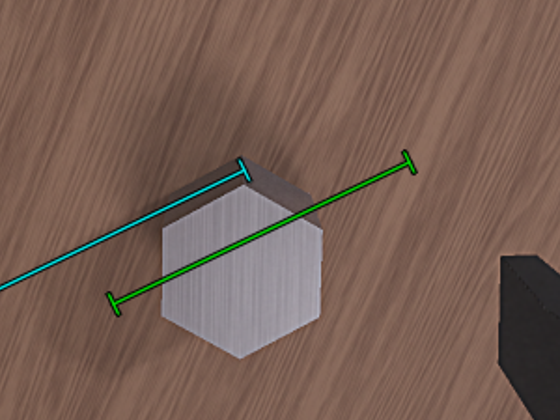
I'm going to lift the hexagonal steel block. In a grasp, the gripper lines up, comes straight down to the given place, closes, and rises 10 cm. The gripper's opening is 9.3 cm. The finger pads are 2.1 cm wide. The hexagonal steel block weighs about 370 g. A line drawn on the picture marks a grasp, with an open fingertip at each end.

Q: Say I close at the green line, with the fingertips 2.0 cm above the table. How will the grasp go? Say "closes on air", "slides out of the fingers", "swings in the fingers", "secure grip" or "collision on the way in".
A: secure grip
